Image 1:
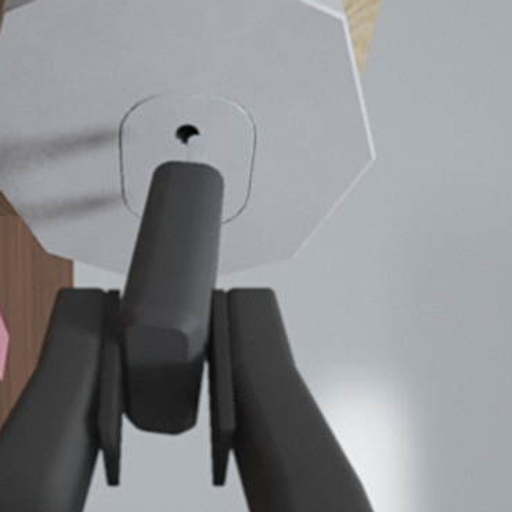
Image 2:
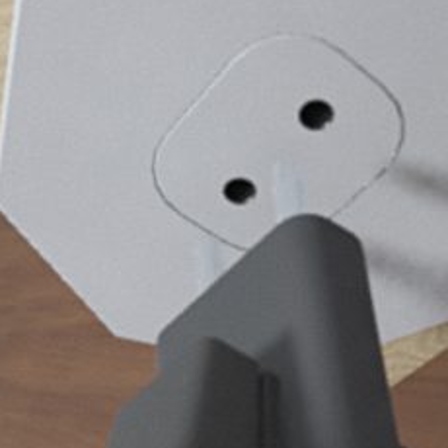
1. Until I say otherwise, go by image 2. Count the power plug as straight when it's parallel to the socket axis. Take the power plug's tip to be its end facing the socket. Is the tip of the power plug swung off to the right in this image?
No.
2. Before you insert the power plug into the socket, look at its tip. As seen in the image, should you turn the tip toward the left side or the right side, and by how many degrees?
The right side, 4 degrees
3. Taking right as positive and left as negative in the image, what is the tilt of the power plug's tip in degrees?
-4°
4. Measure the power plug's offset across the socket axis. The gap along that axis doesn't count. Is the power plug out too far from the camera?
Yes
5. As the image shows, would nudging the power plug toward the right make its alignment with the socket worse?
No
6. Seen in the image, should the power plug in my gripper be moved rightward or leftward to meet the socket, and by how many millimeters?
Rightward, 5.1 mm
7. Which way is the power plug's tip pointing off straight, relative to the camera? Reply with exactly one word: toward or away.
toward
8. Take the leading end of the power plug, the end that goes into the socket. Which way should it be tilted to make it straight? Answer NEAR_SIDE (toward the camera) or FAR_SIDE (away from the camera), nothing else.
FAR_SIDE
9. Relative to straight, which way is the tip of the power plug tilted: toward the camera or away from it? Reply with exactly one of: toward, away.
toward
